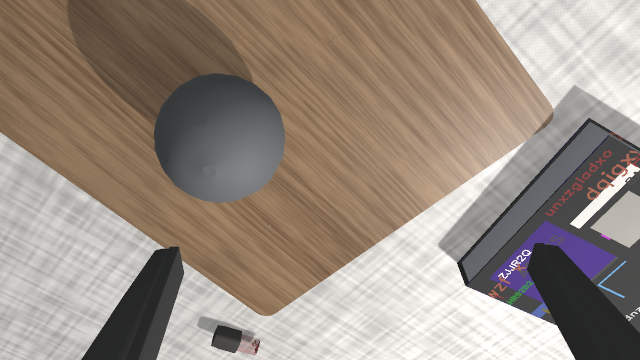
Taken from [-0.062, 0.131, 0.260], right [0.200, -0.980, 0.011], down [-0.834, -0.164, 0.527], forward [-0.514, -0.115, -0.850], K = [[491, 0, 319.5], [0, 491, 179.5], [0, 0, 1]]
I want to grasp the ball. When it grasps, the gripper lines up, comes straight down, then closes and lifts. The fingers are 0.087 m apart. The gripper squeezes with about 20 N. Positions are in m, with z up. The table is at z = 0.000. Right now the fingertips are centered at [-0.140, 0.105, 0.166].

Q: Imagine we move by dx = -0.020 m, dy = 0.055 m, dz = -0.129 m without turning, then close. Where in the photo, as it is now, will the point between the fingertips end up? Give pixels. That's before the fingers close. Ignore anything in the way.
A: [214, 95]

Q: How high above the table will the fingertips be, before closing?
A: 0.037 m

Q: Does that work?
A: No

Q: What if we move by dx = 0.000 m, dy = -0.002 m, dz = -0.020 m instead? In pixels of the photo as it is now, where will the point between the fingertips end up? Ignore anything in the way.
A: [359, 211]
